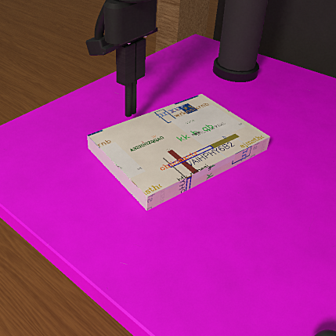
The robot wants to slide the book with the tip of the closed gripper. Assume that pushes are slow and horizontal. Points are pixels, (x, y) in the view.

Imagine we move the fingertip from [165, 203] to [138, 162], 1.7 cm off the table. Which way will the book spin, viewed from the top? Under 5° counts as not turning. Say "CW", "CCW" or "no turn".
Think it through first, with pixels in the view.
In the view, it goes mostly up.
The center of mass is at [178, 142].
The push's line passes left of the center of mass.
Pushing up, left of the center of mass, turns it clockwise.
Answer: CW
